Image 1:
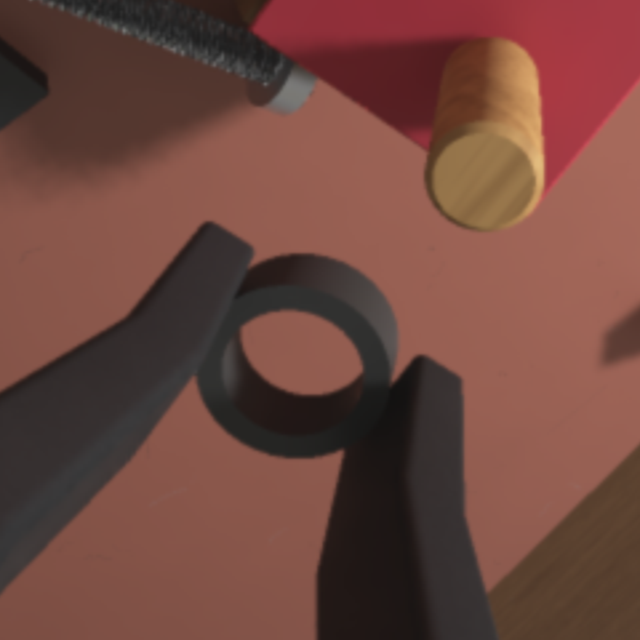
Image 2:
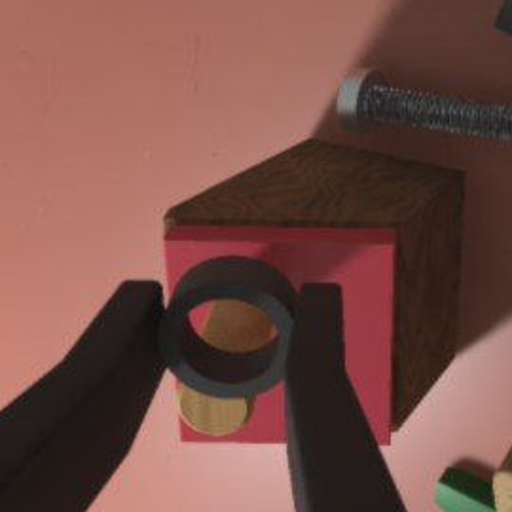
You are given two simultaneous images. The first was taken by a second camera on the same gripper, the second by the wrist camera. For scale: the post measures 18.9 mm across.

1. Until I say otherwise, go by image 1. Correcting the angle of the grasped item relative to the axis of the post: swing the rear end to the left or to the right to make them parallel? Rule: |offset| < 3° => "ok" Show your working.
Leading end at (307, 336)
10 mm back along its center line: (293, 371)
If it were straight, that would be at (294, 374)
The difference has a component of 1.4 px to the left
At about 6.98 px/mm, that's 1.4 / 6.98 = 0.2 mm
Its rear end leans asin(0.2 / 10) = 1° that way, so its leading end points to the right
Final answer: ok
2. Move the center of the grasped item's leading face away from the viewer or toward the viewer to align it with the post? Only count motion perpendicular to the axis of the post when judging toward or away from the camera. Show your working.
Image 1: leading end at (307, 336), post at (484, 181)
Image 2: leading end at (236, 312), post at (213, 407)
Let g be the gap along the axis, d the offset away from image 1's camera, and s the offset to the right in image 1
s ≈ -21.7 mm
In image 1 it looks 25.2 mm out along the axis: 0.41 g + 0.9 d + 0.14 s = 25.2
In image 2 it looks -19.5 mm out along the axis: 0.65 g - 0.57 d + 0.51 s = -19.5
Solving: g = 10.4 mm, d = 26.6 mm
Final answer: Toward
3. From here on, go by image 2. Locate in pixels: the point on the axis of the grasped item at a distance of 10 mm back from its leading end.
(228, 340)
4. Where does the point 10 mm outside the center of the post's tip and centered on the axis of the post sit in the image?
(204, 436)
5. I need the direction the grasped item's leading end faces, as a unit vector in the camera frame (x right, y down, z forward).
[-0.03, -0.35, 0.94]
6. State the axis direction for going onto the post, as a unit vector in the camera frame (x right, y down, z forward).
[0.01, -0.33, 0.94]
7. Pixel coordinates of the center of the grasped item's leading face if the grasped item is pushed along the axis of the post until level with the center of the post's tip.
(244, 287)
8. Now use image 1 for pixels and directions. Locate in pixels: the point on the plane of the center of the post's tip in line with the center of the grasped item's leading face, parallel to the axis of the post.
(318, 301)
